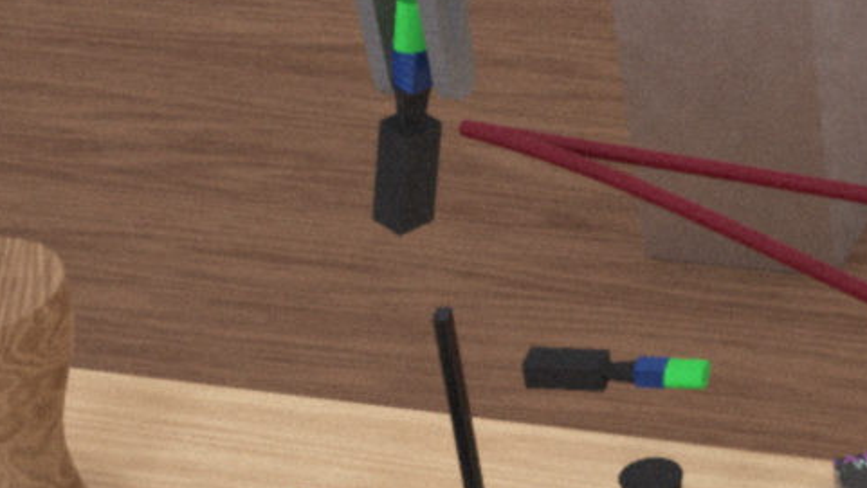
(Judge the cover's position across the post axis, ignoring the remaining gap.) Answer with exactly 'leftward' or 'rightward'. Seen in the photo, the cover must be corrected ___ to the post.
rightward
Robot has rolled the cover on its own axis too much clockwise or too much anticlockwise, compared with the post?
clockwise
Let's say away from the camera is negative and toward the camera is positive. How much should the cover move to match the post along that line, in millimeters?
-1.6 mm
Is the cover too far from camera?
No
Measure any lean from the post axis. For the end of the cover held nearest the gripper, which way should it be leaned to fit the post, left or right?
left
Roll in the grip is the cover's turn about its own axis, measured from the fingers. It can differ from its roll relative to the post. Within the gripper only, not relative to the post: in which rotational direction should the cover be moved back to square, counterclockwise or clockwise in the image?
Counterclockwise
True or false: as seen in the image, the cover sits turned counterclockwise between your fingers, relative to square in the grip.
False
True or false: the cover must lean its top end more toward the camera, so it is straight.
False
